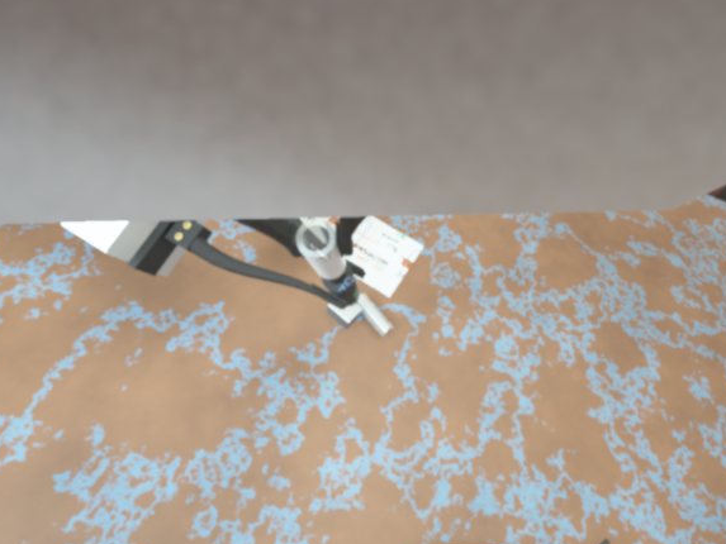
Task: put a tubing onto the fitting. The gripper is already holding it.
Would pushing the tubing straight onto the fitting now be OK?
Yes. It's lined up and straight, so slide it straight on.
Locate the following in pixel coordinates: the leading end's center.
(330, 264)
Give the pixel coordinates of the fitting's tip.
(334, 271)
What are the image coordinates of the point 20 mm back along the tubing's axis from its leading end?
(324, 253)
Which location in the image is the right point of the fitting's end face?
(341, 271)
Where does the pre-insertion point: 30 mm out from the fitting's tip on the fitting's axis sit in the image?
(326, 257)
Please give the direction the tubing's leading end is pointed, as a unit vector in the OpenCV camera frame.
[-0.05, 0.23, 0.97]
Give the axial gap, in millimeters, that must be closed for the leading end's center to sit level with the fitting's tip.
Hard to tell when looking along the axis: roughly 0 to 19 mm. A look from the side would help.
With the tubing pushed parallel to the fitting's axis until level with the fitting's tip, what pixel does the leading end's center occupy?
(334, 271)
